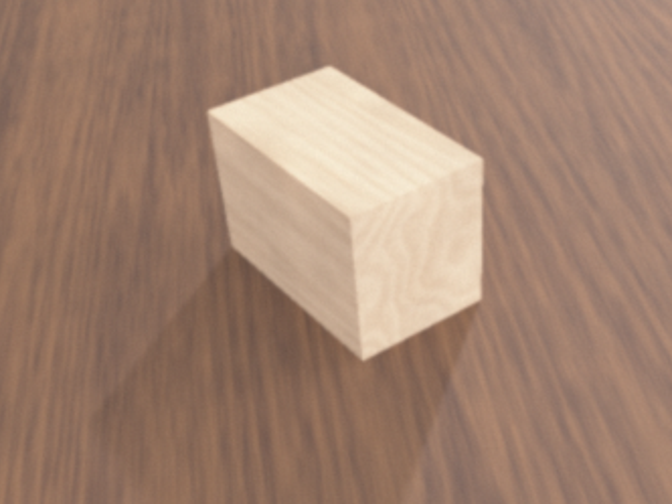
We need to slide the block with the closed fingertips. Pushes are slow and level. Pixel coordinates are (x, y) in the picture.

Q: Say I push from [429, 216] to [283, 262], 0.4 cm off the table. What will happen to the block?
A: It slides, and turns counterclockwise by about 35° (seen from above).
